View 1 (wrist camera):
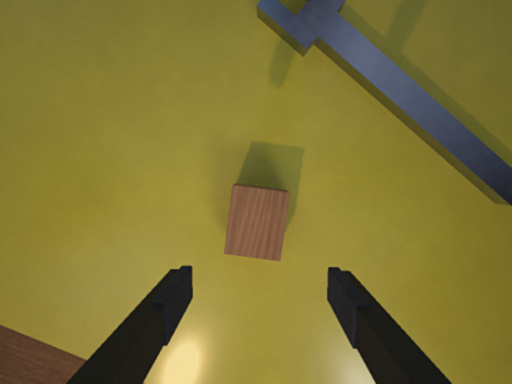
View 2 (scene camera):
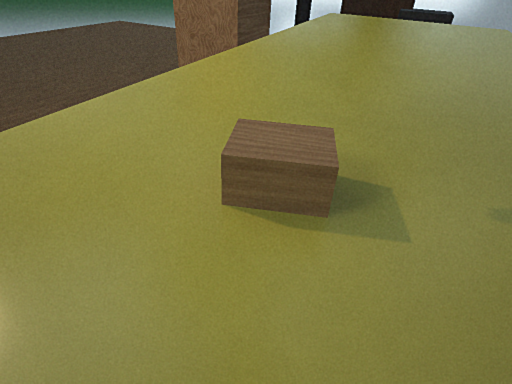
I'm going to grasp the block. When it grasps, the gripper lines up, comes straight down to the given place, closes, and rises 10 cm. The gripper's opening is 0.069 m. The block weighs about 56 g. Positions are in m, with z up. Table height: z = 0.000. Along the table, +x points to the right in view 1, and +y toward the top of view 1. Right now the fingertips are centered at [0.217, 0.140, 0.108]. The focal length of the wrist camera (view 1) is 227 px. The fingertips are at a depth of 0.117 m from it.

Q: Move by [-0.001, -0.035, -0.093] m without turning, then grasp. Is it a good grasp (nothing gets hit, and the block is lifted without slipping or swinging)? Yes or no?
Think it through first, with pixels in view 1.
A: Open fingertips: [222, 269] and [295, 270]
Their height above the table: 0.015 m
Way in: clear.
Between the pads: nothing. They close 0.008 m to the side of it.
Answer: No
